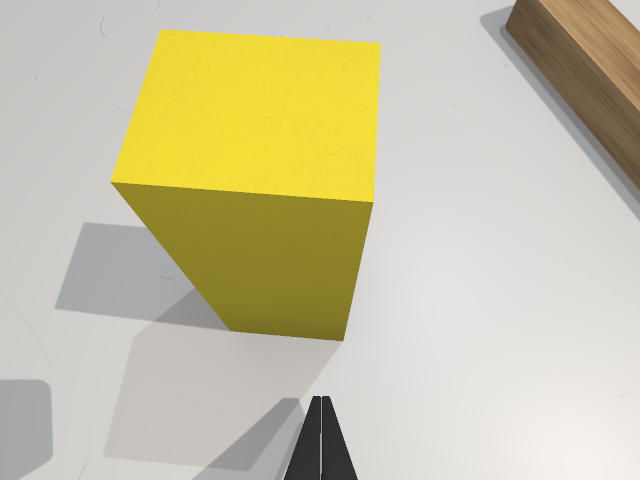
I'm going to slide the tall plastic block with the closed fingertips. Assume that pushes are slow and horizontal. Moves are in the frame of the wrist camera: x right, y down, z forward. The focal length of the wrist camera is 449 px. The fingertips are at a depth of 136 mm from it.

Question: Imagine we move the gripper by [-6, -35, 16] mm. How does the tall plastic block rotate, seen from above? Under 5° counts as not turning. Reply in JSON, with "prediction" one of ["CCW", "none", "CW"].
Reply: {"prediction": "CCW"}

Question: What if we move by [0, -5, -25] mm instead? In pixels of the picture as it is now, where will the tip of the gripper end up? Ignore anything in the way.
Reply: [321, 425]
